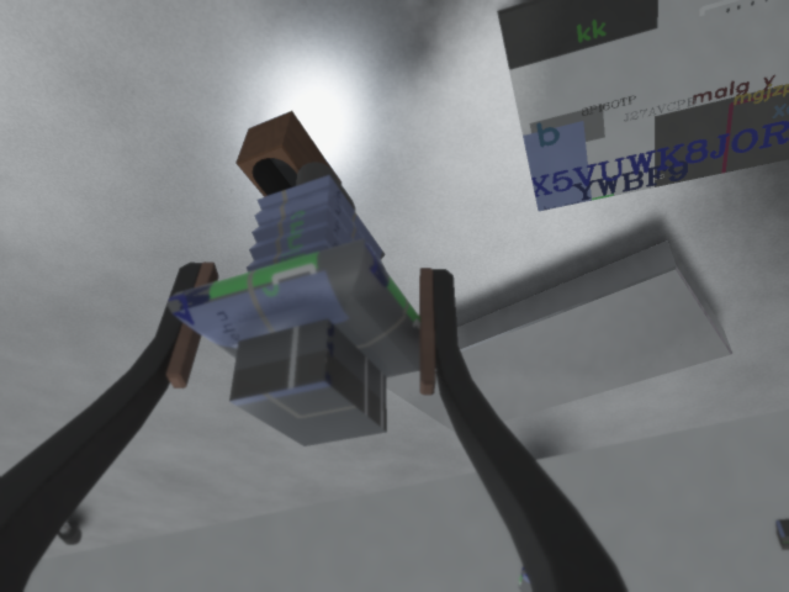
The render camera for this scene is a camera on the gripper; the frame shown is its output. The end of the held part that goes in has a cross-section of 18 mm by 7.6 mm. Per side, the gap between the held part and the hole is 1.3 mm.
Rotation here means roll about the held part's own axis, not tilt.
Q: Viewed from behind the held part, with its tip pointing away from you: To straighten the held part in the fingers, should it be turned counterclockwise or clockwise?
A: Clockwise
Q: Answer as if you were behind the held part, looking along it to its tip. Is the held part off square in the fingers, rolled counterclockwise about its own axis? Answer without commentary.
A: Yes
